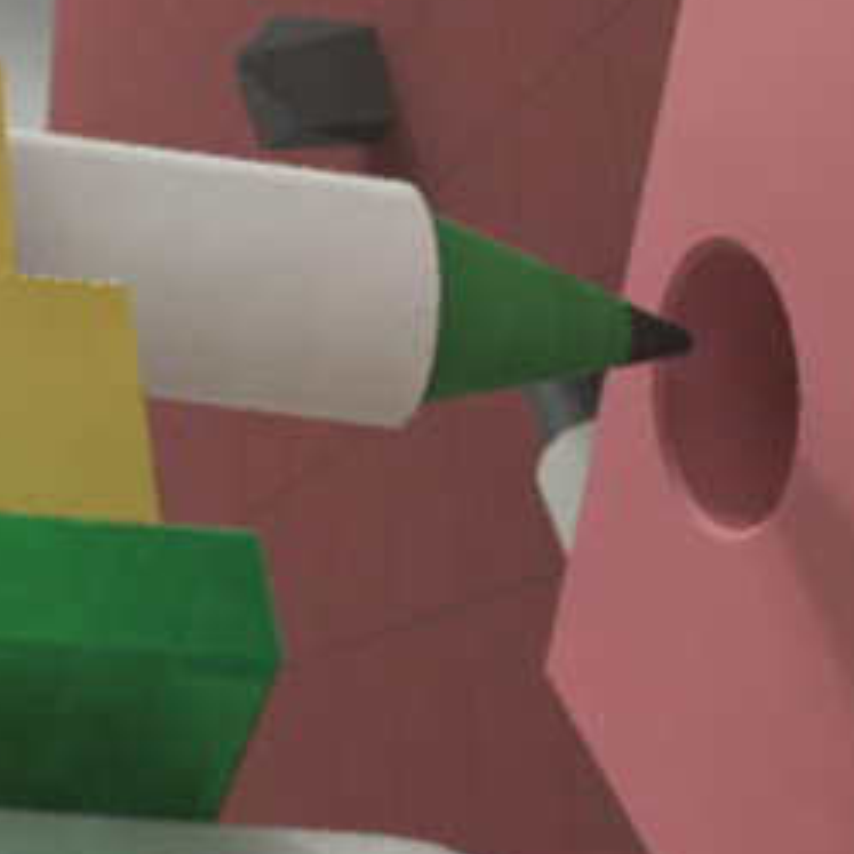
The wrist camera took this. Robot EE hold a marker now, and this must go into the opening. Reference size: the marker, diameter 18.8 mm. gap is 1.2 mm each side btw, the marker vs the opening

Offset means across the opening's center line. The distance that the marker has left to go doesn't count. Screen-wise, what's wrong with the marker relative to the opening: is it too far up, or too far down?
It's too far up on the screen.
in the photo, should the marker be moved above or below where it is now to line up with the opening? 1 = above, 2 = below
2
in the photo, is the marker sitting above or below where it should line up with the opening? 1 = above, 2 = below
1
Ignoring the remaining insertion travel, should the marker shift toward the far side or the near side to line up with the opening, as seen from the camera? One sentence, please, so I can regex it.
It should shift toward the near side.
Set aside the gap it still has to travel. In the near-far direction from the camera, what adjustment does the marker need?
Move it nearer the camera.
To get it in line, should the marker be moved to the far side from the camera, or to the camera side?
To the camera side, 2.9 mm.
